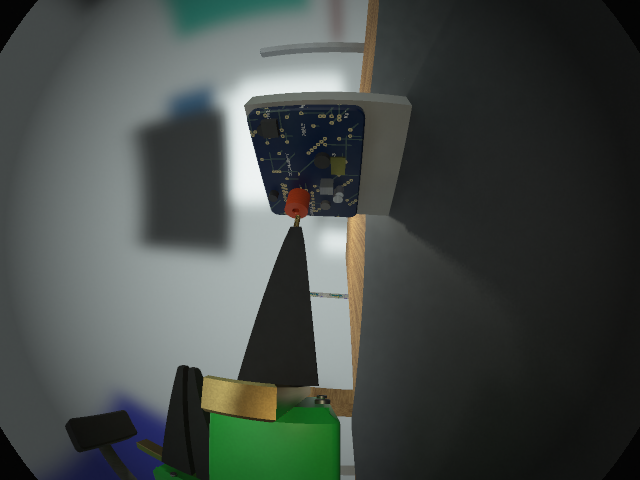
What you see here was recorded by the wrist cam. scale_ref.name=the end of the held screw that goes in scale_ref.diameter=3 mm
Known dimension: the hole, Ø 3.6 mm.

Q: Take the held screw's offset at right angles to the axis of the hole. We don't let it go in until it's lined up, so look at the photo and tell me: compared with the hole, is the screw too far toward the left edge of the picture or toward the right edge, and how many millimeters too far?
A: Toward the right edge, 2 mm

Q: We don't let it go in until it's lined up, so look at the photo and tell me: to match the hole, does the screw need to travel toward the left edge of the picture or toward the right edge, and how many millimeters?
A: Toward the left edge, 2 mm

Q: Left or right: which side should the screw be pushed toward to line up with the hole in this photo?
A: left

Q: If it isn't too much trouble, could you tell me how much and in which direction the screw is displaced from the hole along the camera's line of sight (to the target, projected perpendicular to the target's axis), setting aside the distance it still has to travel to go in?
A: 4 mm away from the camera

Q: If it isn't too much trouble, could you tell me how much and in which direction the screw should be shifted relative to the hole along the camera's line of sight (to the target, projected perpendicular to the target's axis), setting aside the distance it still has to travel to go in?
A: 4 mm toward the camera

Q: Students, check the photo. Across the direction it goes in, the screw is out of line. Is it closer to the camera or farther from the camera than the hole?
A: Farther
